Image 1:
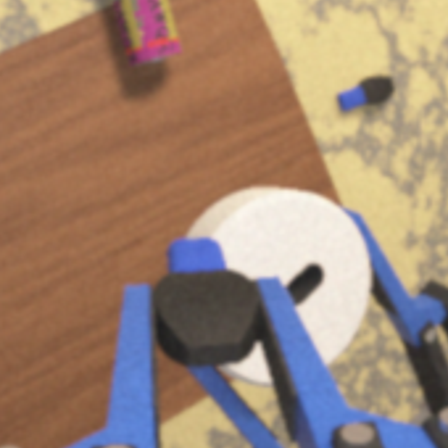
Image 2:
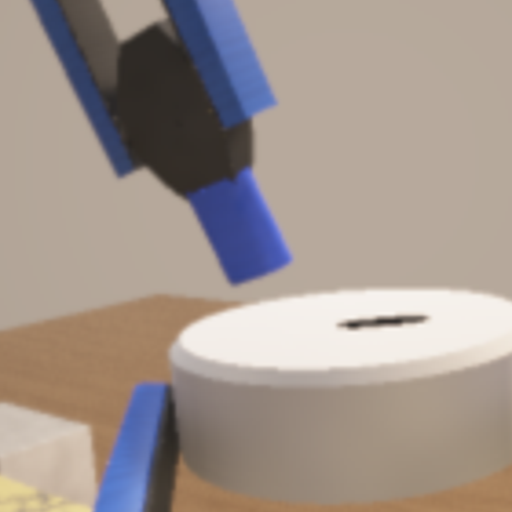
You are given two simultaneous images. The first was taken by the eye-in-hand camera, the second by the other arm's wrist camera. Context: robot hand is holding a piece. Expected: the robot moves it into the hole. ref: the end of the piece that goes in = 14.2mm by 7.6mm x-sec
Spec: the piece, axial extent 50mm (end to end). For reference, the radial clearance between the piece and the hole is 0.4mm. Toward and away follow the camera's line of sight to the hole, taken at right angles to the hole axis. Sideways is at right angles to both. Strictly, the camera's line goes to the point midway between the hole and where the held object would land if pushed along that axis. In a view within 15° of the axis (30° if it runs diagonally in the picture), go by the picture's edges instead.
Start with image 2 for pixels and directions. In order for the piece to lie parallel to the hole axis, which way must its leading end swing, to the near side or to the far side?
near side
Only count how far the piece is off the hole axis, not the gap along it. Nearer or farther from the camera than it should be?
farther
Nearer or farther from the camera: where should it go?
nearer
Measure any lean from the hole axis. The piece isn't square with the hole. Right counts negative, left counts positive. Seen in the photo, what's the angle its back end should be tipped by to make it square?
-21°
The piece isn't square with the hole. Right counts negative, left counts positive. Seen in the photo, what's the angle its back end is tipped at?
21°
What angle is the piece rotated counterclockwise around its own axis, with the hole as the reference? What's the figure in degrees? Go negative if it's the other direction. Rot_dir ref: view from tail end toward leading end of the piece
-34
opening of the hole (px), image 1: (304, 284)
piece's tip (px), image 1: (194, 251)
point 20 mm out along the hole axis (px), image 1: (342, 298)
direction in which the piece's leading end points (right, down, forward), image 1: [-0.06, -0.23, 0.97]
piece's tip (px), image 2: (261, 273)
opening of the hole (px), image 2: (383, 321)
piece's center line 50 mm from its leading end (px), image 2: (145, 30)
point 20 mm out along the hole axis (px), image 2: (374, 194)
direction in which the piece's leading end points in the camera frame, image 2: [0.42, 0.90, 0.08]
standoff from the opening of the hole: 4.3 mm
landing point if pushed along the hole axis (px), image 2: (263, 295)
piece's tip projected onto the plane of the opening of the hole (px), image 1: (188, 248)
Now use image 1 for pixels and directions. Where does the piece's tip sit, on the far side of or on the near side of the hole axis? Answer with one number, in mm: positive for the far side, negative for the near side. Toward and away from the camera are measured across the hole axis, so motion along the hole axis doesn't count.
-36.7
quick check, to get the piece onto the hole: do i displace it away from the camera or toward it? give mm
away from the camera, 36.7 mm
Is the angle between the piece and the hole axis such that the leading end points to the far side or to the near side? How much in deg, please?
far side, 9°
